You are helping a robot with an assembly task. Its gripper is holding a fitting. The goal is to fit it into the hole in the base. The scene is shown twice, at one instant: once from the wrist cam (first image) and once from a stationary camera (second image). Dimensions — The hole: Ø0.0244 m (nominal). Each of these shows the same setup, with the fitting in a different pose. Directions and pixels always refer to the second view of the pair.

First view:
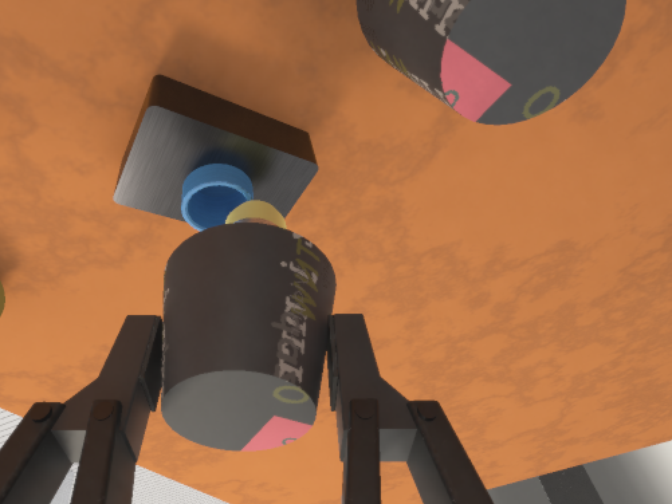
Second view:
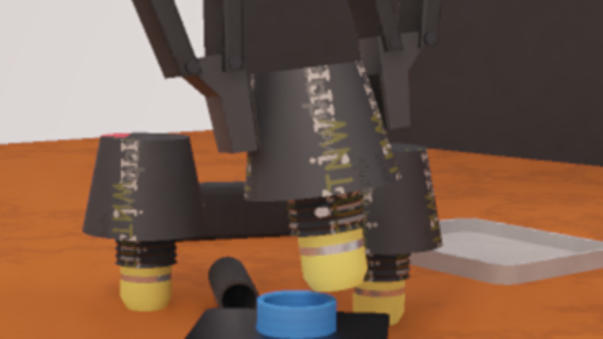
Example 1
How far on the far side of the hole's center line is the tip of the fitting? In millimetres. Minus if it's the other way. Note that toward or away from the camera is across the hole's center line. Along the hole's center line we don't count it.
3.6
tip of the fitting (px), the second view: x=337, y=285
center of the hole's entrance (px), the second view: x=296, y=298
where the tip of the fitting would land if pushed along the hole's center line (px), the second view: x=336, y=297

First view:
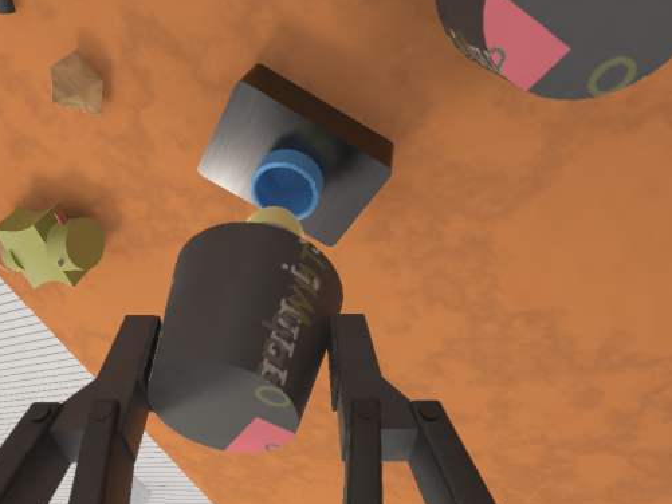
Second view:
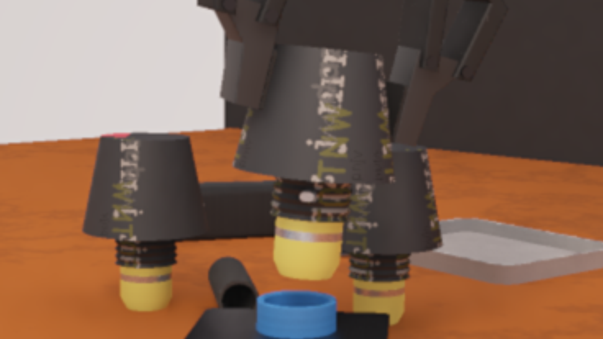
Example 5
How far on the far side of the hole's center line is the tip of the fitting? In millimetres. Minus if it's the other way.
-8.0
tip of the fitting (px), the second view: x=305, y=274
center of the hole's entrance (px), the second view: x=296, y=298
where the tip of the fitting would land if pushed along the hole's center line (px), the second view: x=304, y=303

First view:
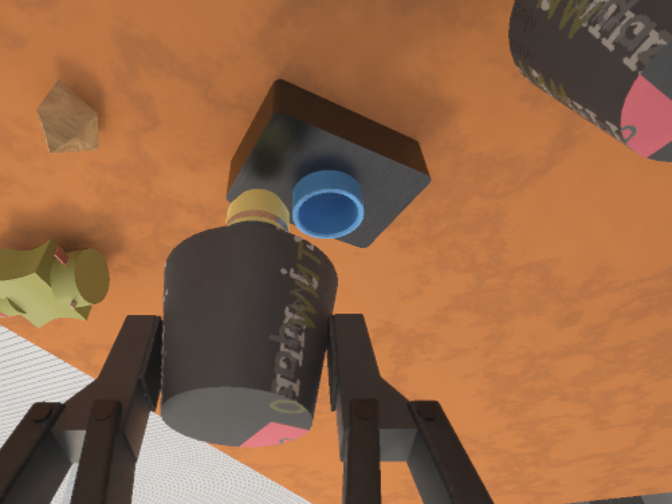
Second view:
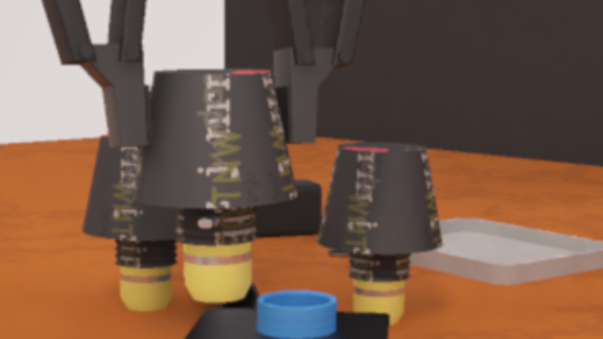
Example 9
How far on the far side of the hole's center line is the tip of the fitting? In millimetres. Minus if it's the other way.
-2.7
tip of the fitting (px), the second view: x=218, y=296
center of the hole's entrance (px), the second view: x=296, y=298
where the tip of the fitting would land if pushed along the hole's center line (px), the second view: x=218, y=300

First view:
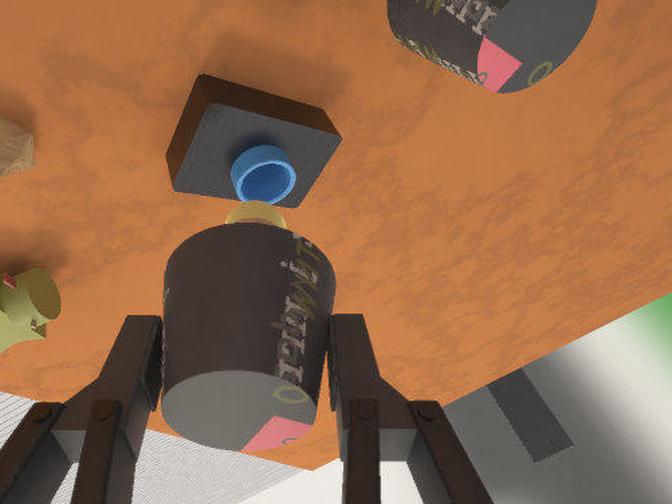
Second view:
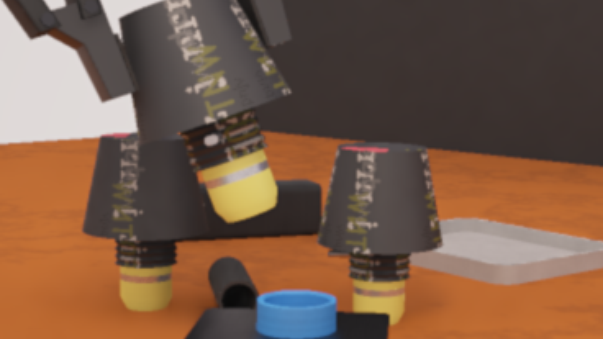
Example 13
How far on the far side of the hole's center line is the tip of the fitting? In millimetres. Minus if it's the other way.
7.5
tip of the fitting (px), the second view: x=251, y=213
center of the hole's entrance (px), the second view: x=296, y=298
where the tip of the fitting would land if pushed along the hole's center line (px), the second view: x=251, y=294

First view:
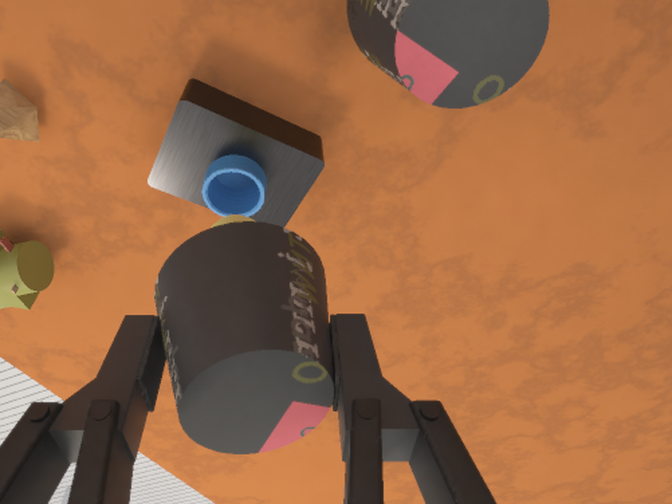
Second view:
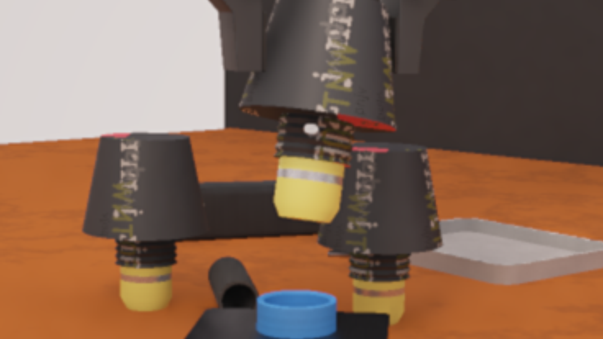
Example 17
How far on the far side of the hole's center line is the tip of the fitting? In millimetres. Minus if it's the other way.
2.9
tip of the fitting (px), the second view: x=304, y=219
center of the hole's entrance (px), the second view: x=296, y=298
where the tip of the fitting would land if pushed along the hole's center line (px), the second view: x=303, y=297

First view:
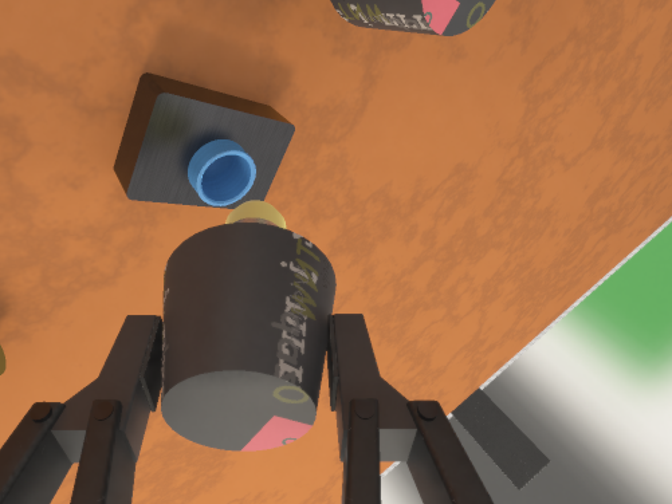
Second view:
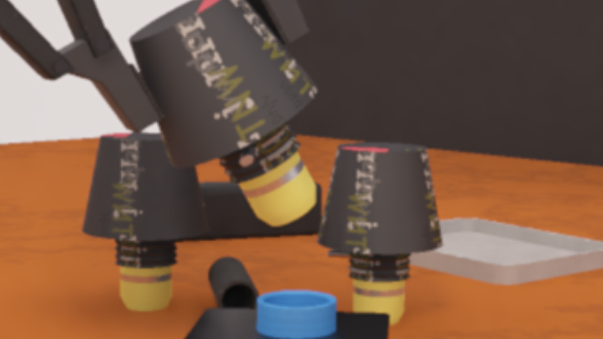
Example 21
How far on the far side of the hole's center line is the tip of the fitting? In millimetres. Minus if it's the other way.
0.4
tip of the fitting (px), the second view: x=292, y=211
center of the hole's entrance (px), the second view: x=296, y=298
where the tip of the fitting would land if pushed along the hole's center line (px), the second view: x=291, y=298
